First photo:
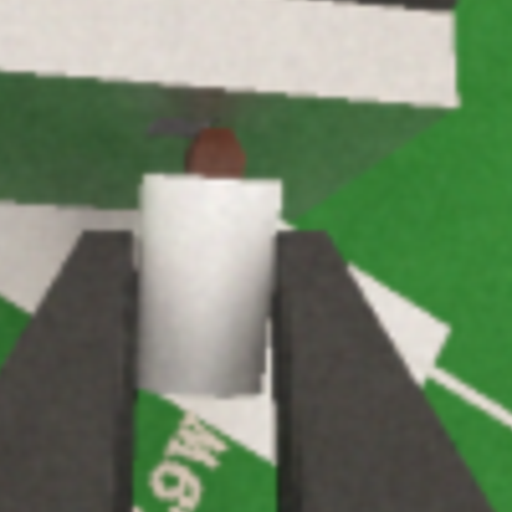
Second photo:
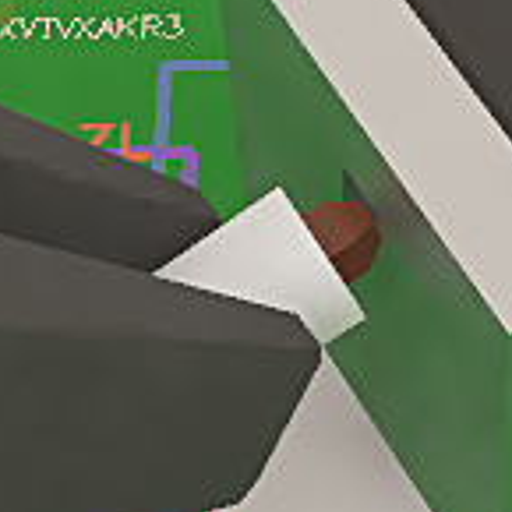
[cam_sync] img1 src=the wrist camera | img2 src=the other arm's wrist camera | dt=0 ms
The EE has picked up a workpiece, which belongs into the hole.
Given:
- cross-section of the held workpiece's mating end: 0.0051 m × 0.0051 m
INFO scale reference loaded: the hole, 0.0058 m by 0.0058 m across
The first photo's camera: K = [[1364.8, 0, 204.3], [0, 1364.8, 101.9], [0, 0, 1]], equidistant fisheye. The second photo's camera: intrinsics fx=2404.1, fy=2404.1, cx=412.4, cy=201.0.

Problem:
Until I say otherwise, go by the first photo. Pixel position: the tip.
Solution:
(216,128)

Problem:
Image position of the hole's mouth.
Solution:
(180,128)

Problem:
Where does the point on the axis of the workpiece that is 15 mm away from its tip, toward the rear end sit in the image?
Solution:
(205,279)

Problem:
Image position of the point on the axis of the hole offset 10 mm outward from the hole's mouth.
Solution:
(179,225)

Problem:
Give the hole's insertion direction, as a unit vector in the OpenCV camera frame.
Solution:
[0.00, -0.95, 0.30]

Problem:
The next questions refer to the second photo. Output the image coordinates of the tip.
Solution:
(371,219)

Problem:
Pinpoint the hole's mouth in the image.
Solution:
(359,208)

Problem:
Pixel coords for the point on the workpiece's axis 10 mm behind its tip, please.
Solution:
(273,284)

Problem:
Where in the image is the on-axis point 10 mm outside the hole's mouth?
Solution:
(257,257)

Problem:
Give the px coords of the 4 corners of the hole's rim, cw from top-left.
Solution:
(341,164), (375,213), (376,250), (344,203)

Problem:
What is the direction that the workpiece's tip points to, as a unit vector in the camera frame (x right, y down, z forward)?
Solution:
[0.83, -0.55, 0.05]

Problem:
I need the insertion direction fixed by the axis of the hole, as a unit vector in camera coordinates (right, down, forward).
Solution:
[0.86, -0.42, 0.28]

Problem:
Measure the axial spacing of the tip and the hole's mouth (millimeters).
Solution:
0.5

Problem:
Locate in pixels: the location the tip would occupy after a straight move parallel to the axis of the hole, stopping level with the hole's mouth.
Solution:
(376,217)

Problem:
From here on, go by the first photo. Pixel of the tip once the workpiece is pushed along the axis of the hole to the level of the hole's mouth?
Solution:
(216,123)

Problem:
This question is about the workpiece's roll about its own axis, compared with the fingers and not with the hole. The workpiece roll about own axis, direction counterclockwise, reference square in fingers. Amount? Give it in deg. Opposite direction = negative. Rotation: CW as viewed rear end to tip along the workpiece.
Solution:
-11

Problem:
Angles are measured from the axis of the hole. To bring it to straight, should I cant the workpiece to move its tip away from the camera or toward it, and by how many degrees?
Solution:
Tip away from the camera, 15°

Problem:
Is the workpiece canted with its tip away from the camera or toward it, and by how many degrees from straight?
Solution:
Tip toward the camera, 15°

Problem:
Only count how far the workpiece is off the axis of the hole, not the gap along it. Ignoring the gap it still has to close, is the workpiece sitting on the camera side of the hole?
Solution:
Yes

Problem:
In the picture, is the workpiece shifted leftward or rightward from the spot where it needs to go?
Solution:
It's shifted rightward.

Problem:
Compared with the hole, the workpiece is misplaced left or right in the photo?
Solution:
Right

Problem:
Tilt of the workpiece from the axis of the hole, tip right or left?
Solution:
right

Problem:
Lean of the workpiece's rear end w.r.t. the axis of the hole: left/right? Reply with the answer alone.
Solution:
left

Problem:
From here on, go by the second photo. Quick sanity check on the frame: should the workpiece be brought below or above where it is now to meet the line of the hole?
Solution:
Above
